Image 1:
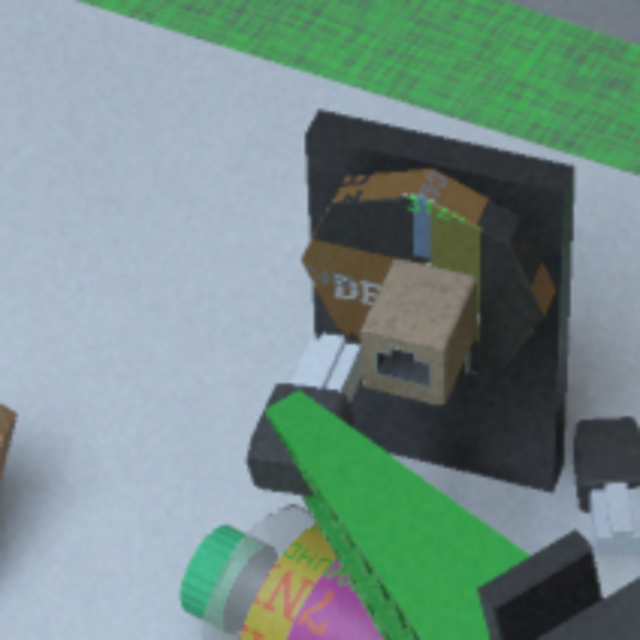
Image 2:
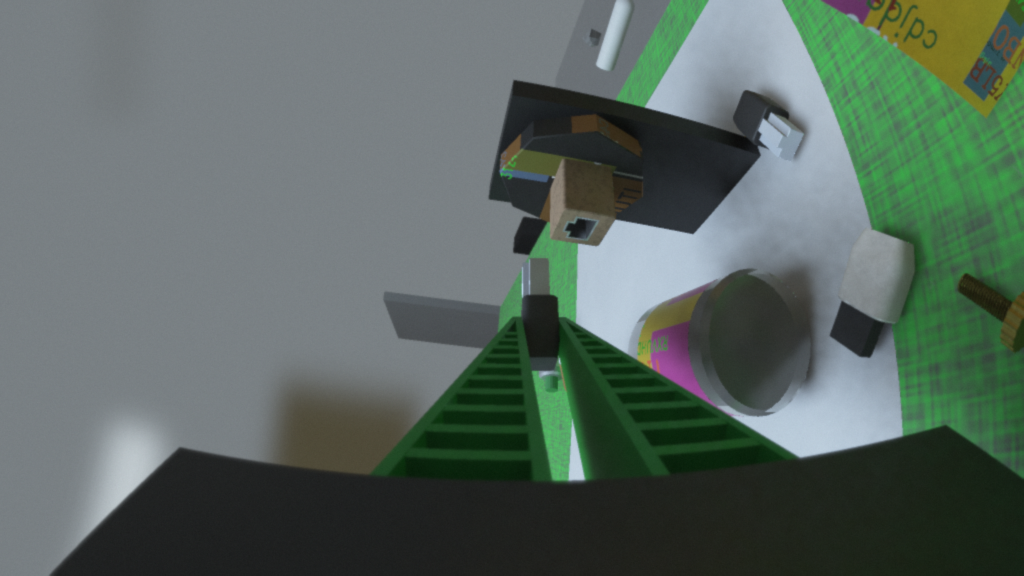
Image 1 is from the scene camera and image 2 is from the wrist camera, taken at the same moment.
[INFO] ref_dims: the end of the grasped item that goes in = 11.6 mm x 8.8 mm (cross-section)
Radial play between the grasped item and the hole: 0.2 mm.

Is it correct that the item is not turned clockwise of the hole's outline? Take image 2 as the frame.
Yes
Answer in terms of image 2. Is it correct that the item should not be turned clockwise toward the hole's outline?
No
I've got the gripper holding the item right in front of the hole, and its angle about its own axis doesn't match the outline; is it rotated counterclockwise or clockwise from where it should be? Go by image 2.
It's rotated 9° counterclockwise from where it should be.
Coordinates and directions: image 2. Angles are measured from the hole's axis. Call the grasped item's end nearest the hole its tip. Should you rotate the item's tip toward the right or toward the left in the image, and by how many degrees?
Toward the right, 3°
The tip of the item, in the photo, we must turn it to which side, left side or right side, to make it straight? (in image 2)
right
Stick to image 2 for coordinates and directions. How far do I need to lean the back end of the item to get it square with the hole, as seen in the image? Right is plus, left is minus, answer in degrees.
-3°
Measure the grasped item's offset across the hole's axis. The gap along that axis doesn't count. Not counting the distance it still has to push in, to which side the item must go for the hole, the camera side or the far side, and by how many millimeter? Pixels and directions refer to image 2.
To the camera side, 6.8 mm.
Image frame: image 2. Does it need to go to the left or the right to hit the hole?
right
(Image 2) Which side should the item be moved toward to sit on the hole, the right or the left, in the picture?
right
